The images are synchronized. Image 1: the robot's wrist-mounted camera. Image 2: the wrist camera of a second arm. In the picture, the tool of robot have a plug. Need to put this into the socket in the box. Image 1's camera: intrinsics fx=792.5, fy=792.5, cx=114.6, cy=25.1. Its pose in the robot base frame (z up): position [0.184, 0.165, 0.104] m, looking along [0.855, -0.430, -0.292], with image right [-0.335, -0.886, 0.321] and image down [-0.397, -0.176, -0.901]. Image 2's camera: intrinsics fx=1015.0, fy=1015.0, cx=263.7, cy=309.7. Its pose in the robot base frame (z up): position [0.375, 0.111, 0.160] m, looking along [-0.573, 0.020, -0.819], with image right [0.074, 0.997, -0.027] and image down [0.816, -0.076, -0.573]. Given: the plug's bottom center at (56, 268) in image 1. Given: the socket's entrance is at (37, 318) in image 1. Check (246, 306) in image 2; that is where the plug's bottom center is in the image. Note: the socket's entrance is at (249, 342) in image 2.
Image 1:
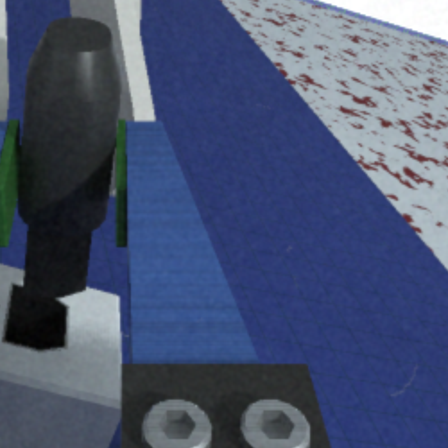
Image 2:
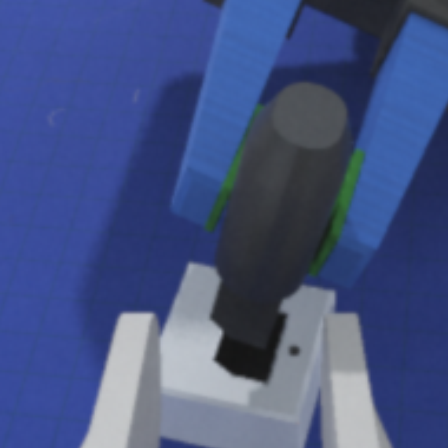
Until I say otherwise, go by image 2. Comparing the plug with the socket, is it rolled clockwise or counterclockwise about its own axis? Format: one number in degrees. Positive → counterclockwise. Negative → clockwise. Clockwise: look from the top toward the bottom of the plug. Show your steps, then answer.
Across its bottom, its midline runs from (217, 296) to (275, 316)
Matched to the socket, that would run from (217, 296) to (275, 316)
So it's rolled about 0°
So: 0
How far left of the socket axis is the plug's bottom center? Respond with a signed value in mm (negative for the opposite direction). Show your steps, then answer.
Bottom at (246, 306), socket at (249, 342)
Gap along the axis ≈ 10.4 mm
Pushed straight in, it lands at (249, 341)
Its miss has a component of 0.2 px left
Scale that way ≈ 5.94 px/mm
Offset = 0.2 / 5.94 = 0.0 mm
So: 0.0
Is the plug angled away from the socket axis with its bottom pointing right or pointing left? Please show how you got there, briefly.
Bottom at (246, 306)
30 mm back along its center line: (288, 179)
If it were straight, that would be at (237, 179)
The difference has a component of 51.5 px right
At about 7.34 px/mm, that's 51.5 / 7.34 = 7.0 mm
Its top leans asin(7.0 / 30) = 13° that way, so its bottom points left
So: left
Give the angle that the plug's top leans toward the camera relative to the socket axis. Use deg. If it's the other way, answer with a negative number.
0
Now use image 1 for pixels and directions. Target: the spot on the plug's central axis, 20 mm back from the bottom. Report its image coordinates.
(66, 164)
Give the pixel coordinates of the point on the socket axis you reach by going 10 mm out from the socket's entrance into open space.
(55, 270)
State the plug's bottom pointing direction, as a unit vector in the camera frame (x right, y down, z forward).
[-0.11, 0.92, 0.39]
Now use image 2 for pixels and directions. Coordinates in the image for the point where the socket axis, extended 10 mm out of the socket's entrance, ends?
(246, 307)
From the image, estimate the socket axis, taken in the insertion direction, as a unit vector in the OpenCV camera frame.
[0.03, 0.57, 0.82]
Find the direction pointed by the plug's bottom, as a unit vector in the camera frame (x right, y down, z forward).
[-0.21, 0.58, 0.79]
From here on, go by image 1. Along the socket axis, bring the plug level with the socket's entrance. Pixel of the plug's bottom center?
(37, 318)
